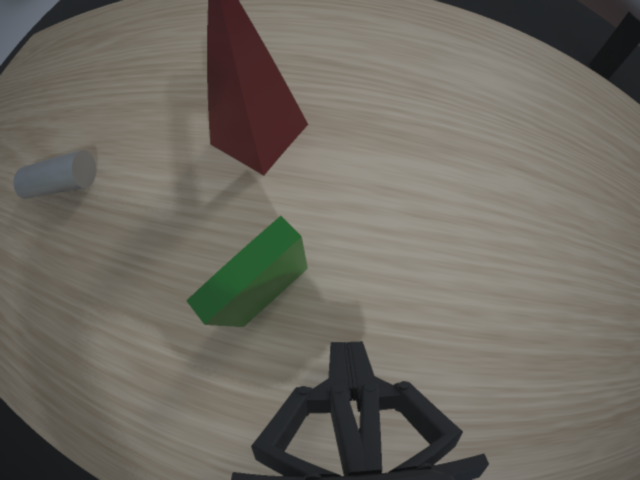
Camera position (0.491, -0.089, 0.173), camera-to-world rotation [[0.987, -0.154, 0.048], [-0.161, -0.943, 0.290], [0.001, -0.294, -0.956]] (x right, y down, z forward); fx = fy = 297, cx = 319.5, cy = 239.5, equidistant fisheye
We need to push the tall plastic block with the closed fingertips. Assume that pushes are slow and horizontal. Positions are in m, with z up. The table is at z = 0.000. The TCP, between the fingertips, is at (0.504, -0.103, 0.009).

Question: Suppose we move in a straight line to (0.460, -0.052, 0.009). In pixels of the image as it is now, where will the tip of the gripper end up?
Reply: (255, 270)

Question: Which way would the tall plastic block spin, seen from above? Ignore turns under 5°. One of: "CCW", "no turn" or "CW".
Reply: CCW
